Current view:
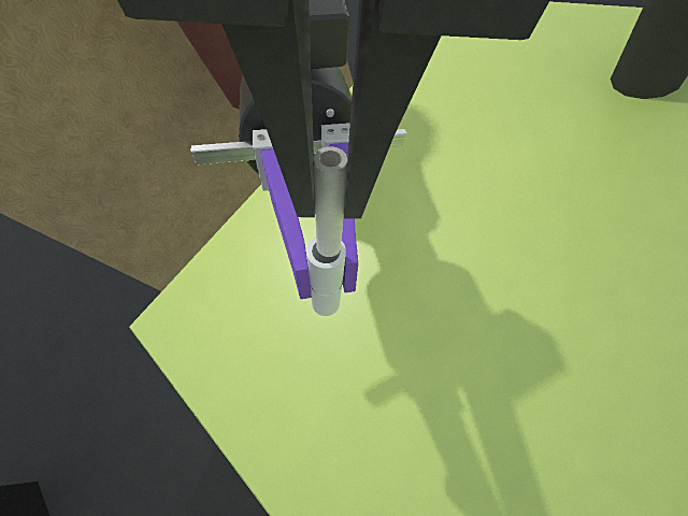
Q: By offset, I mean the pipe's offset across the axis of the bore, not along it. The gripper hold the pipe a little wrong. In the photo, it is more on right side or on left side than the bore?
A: Right side
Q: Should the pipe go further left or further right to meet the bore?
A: left
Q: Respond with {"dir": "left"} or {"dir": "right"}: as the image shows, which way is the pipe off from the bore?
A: {"dir": "right"}
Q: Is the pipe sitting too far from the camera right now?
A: Yes
